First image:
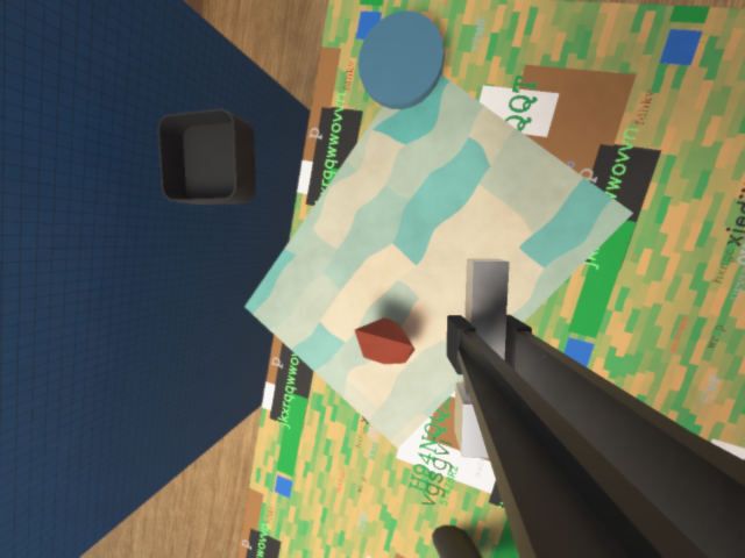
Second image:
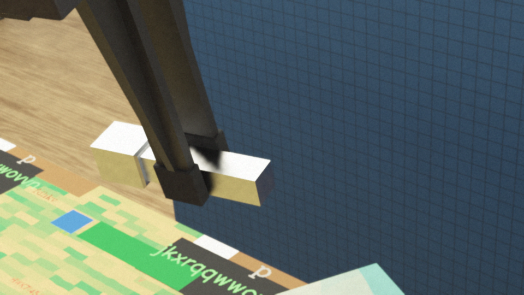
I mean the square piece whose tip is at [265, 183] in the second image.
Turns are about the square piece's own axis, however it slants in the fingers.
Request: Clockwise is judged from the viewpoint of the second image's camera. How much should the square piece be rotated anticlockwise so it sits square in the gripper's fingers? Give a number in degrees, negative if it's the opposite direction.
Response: +5
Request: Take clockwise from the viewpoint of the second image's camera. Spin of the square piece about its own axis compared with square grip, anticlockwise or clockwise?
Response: clockwise
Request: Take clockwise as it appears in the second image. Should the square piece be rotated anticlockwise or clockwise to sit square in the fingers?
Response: anticlockwise
